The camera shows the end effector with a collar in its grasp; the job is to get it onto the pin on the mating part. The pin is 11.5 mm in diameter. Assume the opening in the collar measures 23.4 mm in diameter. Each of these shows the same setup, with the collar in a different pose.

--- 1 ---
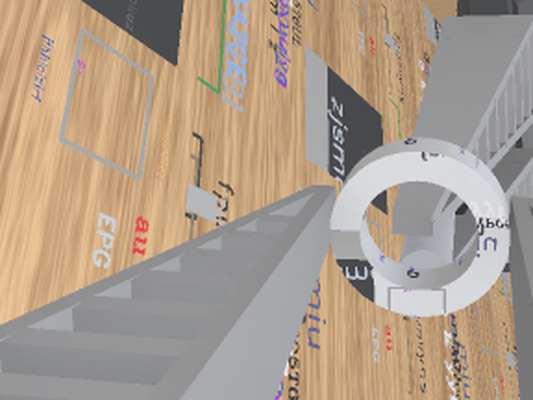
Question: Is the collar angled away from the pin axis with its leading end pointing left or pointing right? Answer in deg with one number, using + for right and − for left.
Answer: 0

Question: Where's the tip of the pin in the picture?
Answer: (424, 275)

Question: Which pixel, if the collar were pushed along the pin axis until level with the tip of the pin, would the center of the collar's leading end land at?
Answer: (422, 215)

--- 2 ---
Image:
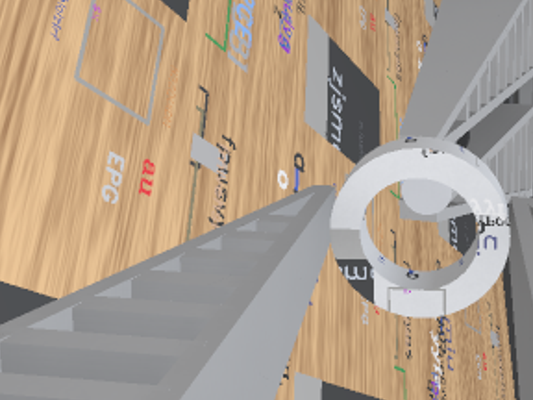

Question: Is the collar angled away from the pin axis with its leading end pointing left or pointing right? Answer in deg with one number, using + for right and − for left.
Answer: 0

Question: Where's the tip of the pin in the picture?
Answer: (426, 190)

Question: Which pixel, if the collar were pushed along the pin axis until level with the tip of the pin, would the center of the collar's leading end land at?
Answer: (426, 190)

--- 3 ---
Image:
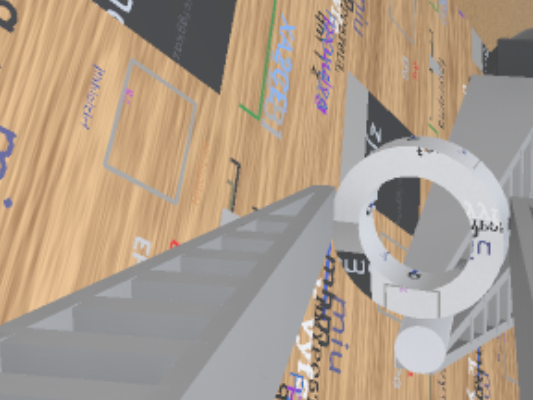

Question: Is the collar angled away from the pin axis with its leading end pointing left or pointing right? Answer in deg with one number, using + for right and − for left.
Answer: 8

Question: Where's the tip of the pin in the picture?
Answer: (419, 350)

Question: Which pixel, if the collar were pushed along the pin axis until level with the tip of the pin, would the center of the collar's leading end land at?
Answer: (429, 210)

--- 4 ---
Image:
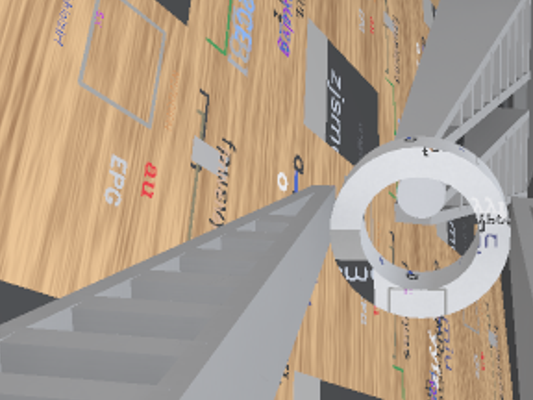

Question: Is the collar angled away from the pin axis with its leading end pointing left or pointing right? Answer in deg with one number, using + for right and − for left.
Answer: -2

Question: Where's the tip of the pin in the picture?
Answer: (420, 195)

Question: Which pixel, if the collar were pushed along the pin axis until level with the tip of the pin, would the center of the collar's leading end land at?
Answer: (427, 183)
